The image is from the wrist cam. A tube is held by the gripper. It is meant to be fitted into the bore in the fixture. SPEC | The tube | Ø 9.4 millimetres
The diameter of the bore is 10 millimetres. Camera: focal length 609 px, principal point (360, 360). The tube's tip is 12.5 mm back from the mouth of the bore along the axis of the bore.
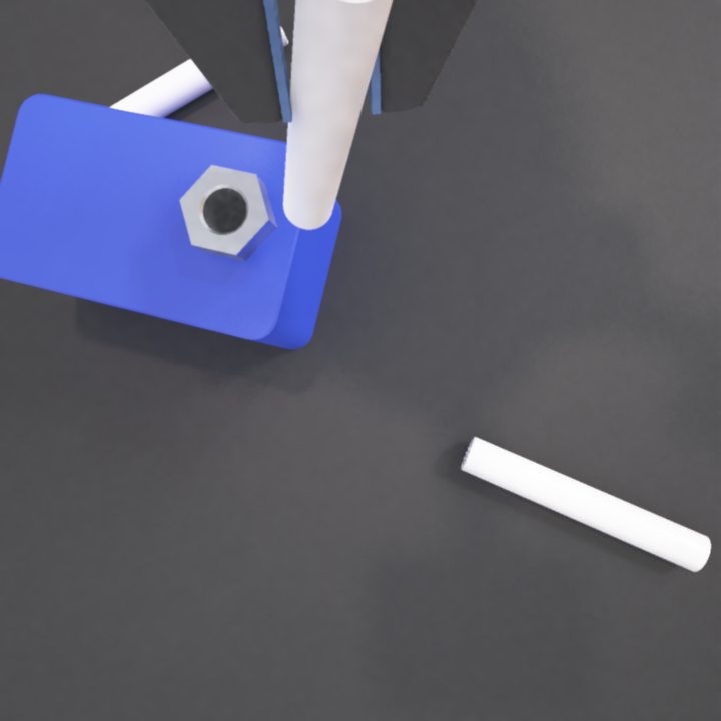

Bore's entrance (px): (223, 210)
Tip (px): (308, 206)
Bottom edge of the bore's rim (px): (223, 232)
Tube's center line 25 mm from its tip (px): (318, 146)
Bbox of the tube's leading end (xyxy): [283, 182, 332, 229]
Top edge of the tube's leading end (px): (308, 182)
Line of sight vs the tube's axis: 21°
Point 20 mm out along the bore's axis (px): (185, 179)
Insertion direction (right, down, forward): [0.13, 0.04, 0.99]
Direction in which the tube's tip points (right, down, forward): [-0.15, 0.11, 0.98]
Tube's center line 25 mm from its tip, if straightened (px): (272, 157)
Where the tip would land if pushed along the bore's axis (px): (320, 223)
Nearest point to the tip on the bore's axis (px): (201, 191)
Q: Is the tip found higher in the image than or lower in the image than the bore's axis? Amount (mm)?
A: 3.6 mm lower
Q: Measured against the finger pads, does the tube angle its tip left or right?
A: Left
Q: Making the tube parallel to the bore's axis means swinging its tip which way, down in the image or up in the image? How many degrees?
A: 4° up
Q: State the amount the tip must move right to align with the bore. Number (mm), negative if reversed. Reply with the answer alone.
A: -21.4
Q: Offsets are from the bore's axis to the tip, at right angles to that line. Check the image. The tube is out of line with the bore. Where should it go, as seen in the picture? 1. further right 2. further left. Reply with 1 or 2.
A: 2
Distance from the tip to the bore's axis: 21.7 mm
